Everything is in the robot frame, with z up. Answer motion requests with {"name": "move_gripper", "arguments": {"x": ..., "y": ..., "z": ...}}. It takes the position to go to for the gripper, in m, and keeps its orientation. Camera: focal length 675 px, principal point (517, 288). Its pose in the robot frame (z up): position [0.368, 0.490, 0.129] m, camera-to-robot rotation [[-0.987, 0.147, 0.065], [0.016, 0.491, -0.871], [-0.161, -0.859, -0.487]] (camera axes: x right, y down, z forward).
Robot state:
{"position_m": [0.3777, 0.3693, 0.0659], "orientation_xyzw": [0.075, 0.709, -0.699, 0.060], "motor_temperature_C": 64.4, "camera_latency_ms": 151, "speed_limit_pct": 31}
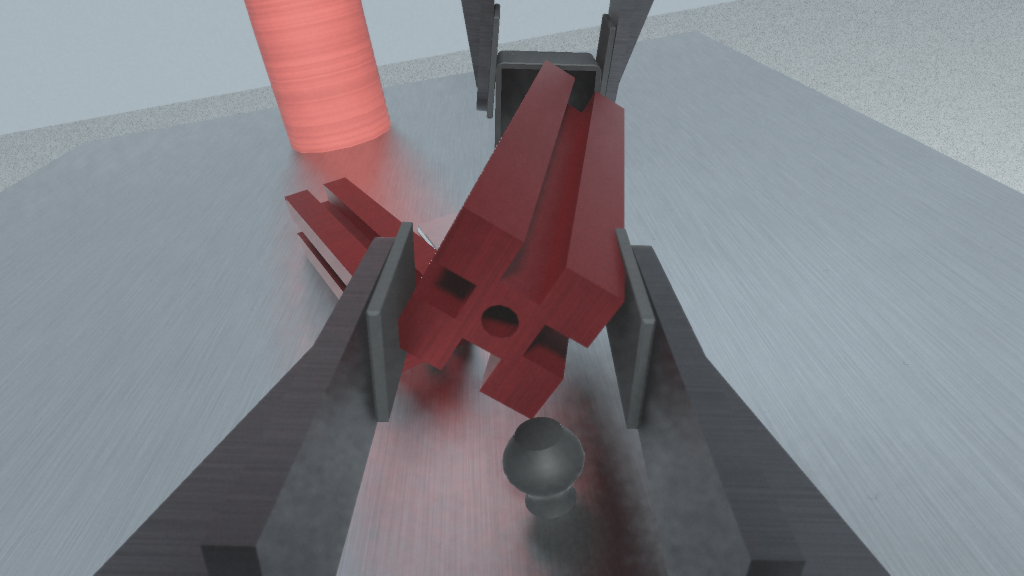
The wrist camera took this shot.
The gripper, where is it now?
[0.3777, 0.3693, 0.0659]
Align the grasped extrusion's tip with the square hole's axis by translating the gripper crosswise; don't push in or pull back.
{"name": "move_gripper", "arguments": {"x": 0.3821, "y": 0.3693, "z": 0.0661}}
